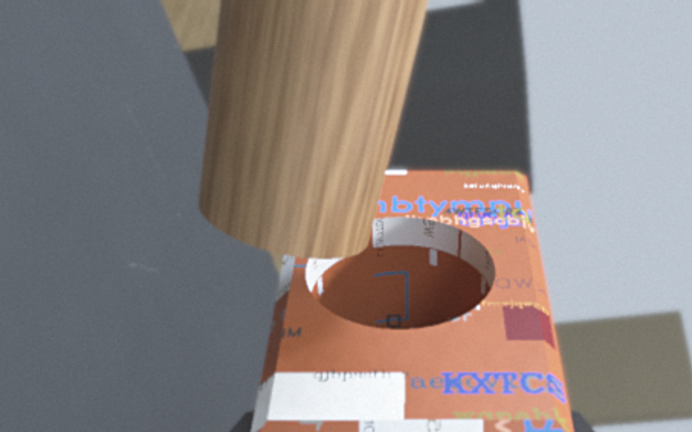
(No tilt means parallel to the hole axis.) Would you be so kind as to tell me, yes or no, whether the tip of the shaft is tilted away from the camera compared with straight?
No
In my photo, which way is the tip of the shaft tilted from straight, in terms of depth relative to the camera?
Toward the camera
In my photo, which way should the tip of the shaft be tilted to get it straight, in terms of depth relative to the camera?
Away from the camera
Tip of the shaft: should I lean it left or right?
Right.
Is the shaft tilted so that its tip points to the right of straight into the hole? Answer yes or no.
no
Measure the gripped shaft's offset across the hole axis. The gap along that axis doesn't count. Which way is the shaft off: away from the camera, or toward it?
toward
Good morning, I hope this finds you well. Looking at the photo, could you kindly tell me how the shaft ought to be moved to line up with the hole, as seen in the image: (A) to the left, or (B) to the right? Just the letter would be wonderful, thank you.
B
